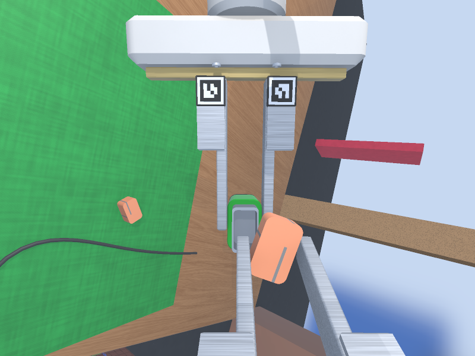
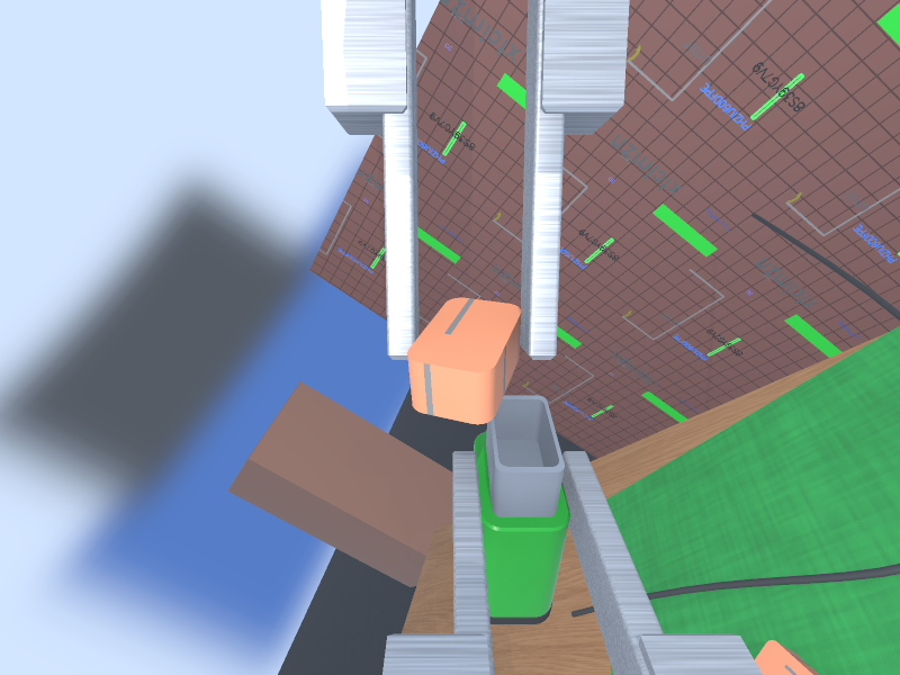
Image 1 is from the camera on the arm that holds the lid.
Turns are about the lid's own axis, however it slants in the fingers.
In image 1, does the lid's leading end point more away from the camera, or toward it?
Away
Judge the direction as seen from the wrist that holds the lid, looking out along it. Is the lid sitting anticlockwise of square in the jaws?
No
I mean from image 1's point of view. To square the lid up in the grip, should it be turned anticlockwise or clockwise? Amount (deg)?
Anticlockwise, 20°
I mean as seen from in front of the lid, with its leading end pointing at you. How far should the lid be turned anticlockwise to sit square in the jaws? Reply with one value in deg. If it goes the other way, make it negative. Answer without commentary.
-20
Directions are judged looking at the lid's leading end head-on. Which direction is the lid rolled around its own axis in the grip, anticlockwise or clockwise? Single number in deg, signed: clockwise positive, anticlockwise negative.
-20
